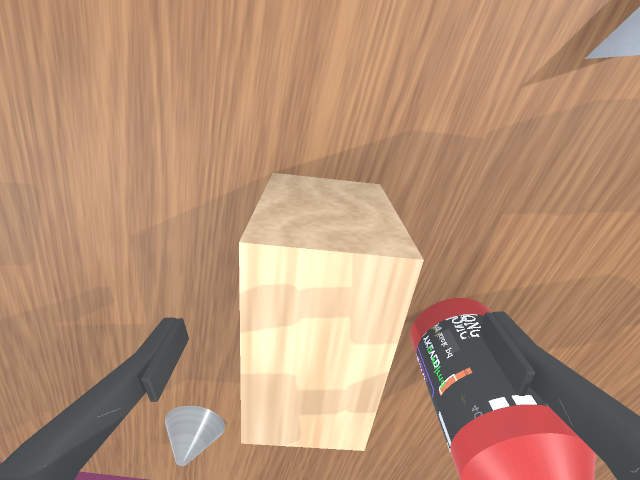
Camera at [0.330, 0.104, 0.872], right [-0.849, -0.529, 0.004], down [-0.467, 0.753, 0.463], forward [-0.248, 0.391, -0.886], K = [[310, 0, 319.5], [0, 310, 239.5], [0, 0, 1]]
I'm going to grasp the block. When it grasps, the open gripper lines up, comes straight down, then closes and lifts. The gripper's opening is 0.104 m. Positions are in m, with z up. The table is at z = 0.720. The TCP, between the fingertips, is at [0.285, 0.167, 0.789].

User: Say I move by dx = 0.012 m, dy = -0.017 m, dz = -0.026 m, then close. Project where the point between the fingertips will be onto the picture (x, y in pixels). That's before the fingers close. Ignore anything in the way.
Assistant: [328, 239]

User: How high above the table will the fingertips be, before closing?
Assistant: 0.043 m

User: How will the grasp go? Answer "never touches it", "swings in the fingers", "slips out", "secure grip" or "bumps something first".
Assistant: secure grip
